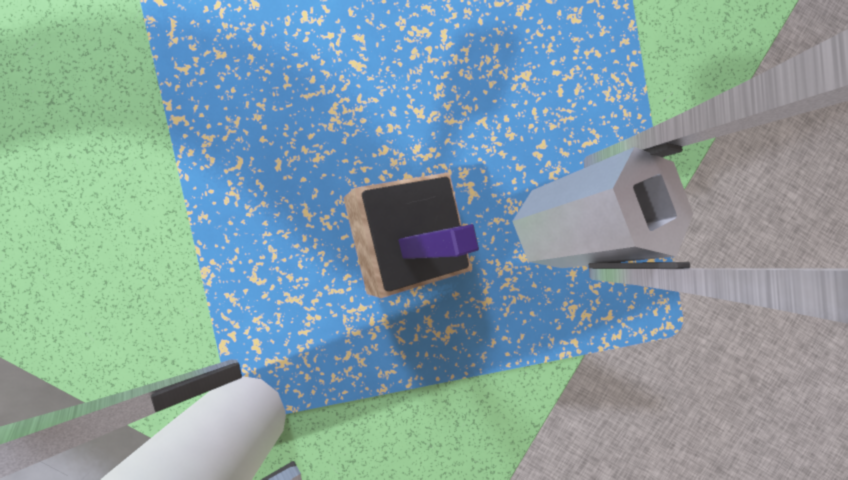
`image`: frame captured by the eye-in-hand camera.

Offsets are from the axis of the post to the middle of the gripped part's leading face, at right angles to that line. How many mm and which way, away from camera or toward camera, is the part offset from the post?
14 mm away from the camera.
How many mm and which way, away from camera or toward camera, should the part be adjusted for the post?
14 mm toward the camera.
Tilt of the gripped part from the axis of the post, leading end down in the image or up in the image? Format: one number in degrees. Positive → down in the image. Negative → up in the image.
+5
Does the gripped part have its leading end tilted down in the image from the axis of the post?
yes
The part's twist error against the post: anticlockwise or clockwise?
The twist error is anticlockwise.
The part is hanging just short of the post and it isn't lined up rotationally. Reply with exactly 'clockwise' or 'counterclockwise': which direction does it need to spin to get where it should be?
clockwise
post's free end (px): [466, 239]
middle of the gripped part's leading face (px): [546, 229]
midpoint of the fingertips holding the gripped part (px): [592, 218]
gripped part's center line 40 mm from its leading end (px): [647, 203]
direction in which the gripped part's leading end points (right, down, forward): [-0.39, 0.14, 0.91]
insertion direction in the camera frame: [-0.41, 0.05, 0.91]
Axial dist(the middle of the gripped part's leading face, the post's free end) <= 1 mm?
no
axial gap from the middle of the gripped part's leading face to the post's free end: 35 mm
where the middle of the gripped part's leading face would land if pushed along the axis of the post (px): [492, 236]
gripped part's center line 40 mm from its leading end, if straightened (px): [651, 216]
